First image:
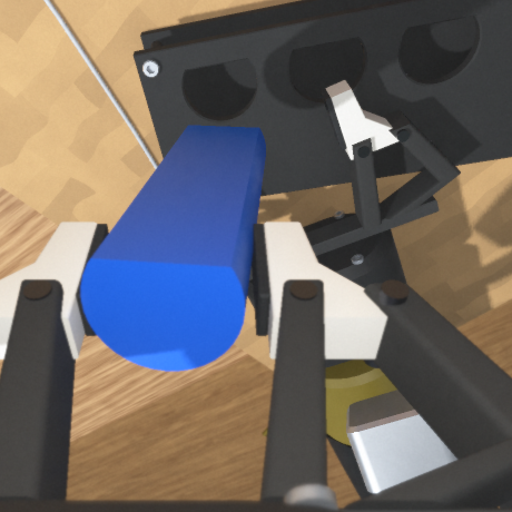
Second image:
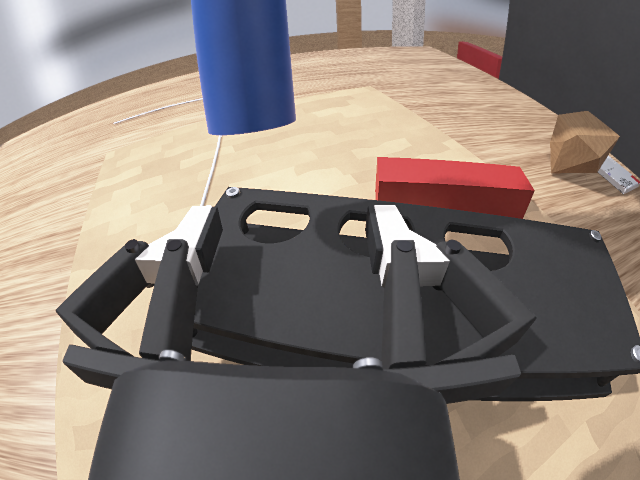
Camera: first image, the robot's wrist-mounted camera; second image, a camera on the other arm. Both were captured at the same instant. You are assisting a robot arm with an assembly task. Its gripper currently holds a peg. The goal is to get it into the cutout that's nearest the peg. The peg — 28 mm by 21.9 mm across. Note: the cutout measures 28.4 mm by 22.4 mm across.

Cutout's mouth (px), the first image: (220, 86)
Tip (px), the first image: (223, 150)
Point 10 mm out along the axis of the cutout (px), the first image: (220, 97)
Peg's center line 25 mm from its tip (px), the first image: (213, 174)
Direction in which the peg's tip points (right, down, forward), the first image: [0.11, -0.46, 0.88]
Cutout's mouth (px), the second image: (274, 216)
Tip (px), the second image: (251, 124)
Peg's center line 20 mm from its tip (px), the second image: (244, 61)
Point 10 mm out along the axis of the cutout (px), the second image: (270, 197)
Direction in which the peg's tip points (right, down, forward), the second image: [0.07, 0.86, 0.50]
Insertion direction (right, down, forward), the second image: [0.06, 0.72, 0.70]
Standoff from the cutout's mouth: 42.8 mm
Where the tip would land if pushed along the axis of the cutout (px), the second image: (271, 224)
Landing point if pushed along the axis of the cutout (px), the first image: (223, 97)
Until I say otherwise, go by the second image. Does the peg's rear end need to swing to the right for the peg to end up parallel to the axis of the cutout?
No
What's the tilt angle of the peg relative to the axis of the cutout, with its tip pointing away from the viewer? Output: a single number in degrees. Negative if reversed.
-14
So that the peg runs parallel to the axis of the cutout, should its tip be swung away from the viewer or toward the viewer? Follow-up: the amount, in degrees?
Away, 14°
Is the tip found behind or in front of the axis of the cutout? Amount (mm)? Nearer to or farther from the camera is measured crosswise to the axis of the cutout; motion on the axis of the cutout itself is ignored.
In front, 4.0 mm
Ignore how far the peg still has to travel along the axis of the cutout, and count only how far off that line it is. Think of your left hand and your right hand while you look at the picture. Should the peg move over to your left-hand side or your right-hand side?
It should move over to the right-hand side.
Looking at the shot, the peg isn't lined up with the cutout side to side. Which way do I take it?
Right
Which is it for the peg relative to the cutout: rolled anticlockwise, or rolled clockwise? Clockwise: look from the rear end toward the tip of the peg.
Clockwise
